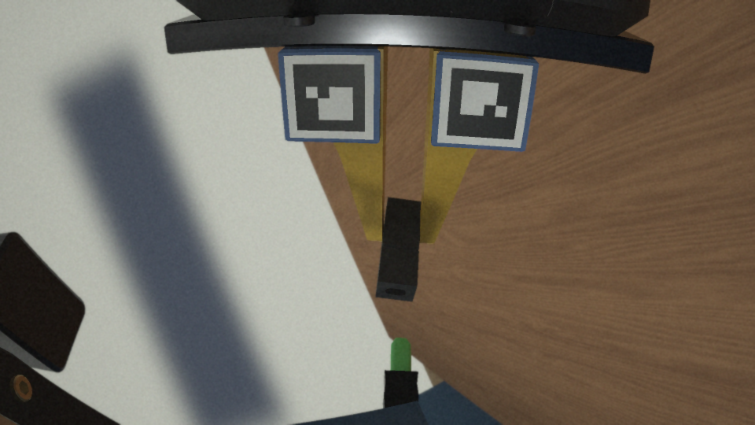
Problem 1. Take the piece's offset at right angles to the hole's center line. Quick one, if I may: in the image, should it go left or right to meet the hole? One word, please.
left
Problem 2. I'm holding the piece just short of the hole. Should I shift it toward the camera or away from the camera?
I should shift it away from the camera.
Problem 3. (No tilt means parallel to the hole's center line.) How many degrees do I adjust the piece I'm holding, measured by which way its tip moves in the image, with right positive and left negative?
3°
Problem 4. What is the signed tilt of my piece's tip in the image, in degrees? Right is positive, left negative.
-3°
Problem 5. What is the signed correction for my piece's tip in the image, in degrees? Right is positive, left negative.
3°
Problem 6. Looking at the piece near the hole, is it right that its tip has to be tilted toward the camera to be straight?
Yes
